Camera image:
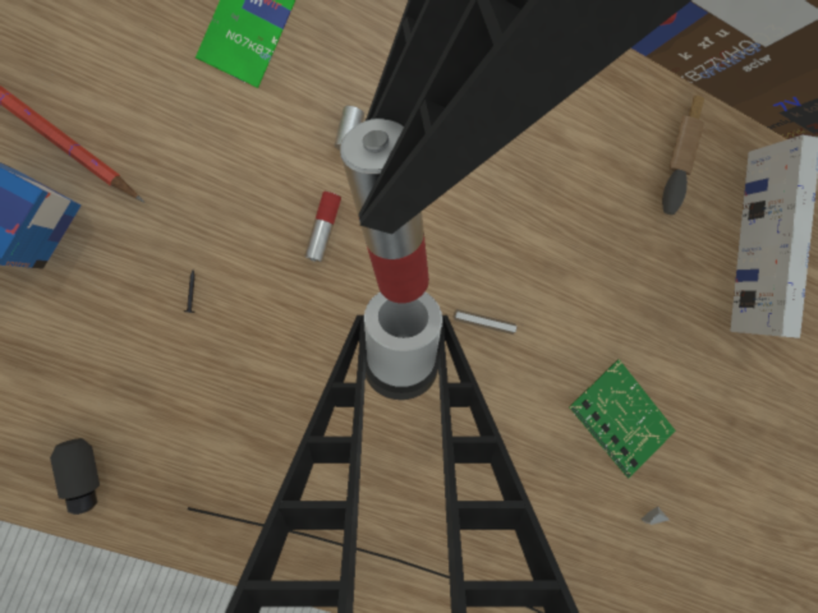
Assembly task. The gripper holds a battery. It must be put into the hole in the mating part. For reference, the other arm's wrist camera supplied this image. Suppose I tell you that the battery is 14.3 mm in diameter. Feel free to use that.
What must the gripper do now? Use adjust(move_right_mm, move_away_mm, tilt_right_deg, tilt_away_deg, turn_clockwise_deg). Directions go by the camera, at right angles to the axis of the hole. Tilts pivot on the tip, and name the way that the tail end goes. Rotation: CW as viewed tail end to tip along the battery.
adjust(0.5, -4.2, 7, 6, 0)
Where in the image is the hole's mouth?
(403, 316)
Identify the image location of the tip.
(403, 281)
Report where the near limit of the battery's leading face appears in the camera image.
(402, 304)
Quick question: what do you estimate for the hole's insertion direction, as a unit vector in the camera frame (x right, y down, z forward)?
[-0.03, 0.54, 0.84]
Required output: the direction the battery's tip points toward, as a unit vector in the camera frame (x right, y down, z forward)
[0.10, 0.46, 0.88]
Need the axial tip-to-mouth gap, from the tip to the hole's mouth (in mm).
11.2
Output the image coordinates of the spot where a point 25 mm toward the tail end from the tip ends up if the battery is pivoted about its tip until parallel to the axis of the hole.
(406, 217)
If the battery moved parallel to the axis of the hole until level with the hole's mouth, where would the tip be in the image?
(402, 304)
